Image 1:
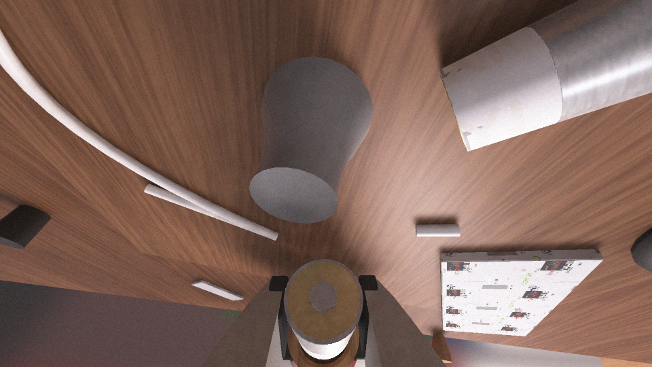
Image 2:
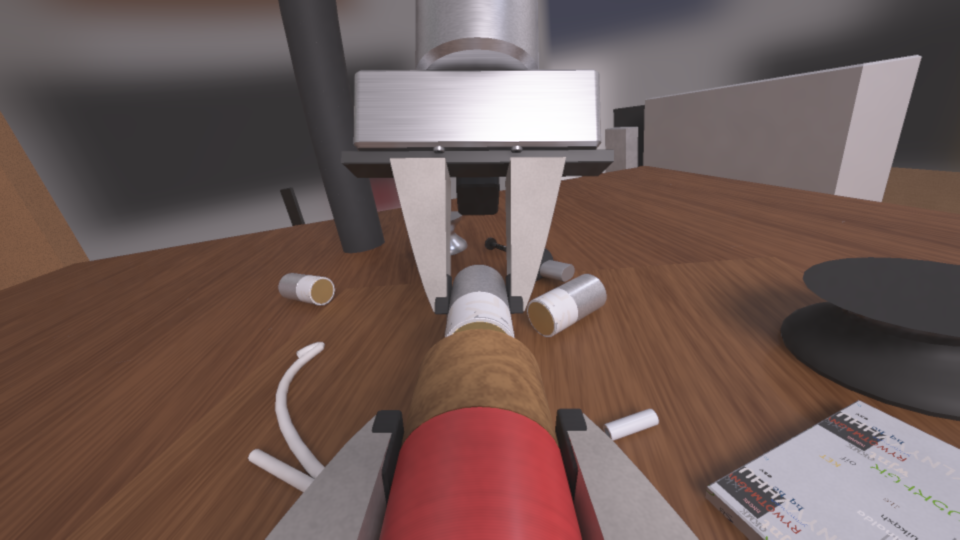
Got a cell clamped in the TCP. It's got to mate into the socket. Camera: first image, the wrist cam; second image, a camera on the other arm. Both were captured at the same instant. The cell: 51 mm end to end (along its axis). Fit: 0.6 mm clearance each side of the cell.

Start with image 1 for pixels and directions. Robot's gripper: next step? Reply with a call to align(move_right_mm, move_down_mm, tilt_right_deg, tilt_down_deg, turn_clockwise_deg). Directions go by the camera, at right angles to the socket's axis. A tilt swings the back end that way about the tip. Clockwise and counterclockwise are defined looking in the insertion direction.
align(-0.3, 0.0, 0, 0, 0)
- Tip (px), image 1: (323, 326)
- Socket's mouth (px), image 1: (323, 332)
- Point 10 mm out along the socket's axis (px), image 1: (323, 329)
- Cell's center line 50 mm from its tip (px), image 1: (323, 297)
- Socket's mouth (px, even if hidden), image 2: (479, 381)
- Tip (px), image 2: (479, 349)
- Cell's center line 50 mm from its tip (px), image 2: (478, 289)
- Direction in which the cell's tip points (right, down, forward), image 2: [0.01, 0.39, -0.92]
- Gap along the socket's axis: 16.8 mm
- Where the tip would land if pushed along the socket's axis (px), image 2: (480, 381)
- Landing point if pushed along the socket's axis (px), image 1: (323, 332)
